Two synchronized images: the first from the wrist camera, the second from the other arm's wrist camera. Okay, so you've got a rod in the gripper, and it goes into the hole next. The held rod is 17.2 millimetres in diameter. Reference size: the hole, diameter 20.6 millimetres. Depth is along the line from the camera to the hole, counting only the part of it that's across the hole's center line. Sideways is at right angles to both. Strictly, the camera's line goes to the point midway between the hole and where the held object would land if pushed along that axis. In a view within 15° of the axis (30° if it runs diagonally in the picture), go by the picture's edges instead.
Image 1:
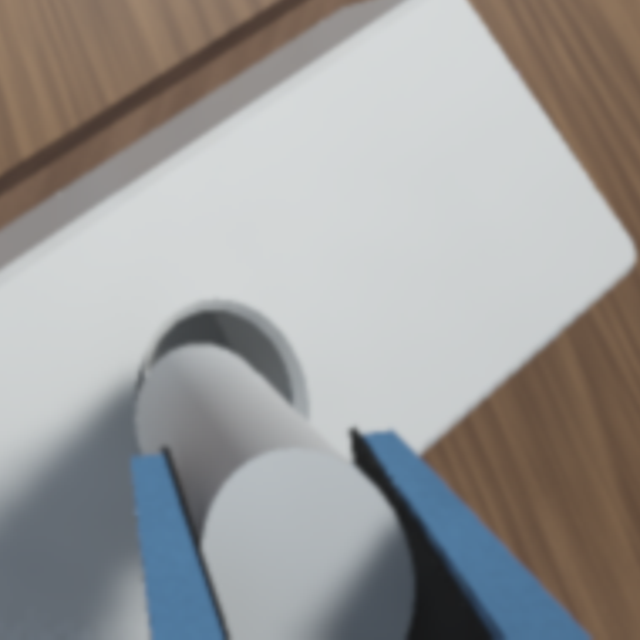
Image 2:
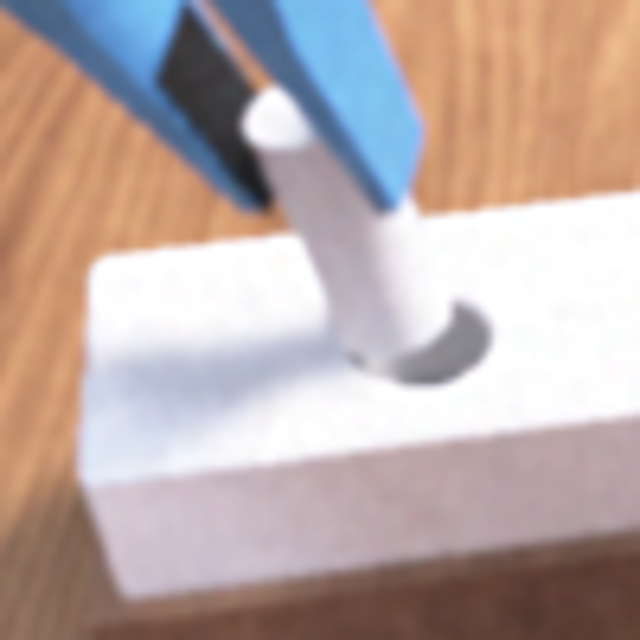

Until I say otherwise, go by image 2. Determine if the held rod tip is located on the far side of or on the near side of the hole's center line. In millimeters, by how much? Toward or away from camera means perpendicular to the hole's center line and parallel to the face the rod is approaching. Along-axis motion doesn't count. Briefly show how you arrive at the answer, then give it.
Image 2: tip at [393, 319], hole at [424, 336]
Image 1: tip at [205, 422], hole at [223, 400]
Let g be the gap along the axis, d the offset away from image 2's camera, and s the offset to the right in image 2
s ≈ -4.3 mm
In image 2 it looks 3.1 mm out along the axis: 0.72 g + 0.69 d + 0.01 s = 3.1
In image 1 it looks -1.1 mm out along the axis: 0.43 g - 0.77 d + 0.46 s = -1.1
Solving: g = 3.6 mm, d = 0.8 mm
Answer: 0.8 mm to the far side
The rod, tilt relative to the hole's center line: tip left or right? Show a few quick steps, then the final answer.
Tip at [393, 319]
30 mm back along its center line: [329, 163]
If it were straight, that would be at [370, 164]
The difference has a component of 40.3 px left
At about 7.24 px/mm, that's 40.3 / 7.24 = 5.6 mm
Its tail end leans asin(5.6 / 30) = 11° that way, so its tip points right
Answer: right
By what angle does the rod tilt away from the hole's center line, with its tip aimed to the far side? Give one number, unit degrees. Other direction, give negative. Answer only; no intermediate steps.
-4
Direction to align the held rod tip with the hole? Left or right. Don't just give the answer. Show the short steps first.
Tip at [393, 319], hole at [424, 336]
Gap along the axis ≈ 3.5 mm
Pushed straight in, it lands at [396, 336]
Its miss has a component of 28.4 px left
Scale that way ≈ 6.64 px/mm
Offset = 28.4 / 6.64 = 4.3 mm
Answer: right
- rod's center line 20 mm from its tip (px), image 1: [246, 482]
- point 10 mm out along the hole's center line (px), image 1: [259, 421]
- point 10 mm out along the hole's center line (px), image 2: [418, 288]
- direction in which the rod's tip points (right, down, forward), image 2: [0.22, 0.72, 0.66]
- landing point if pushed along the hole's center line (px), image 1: [194, 415]
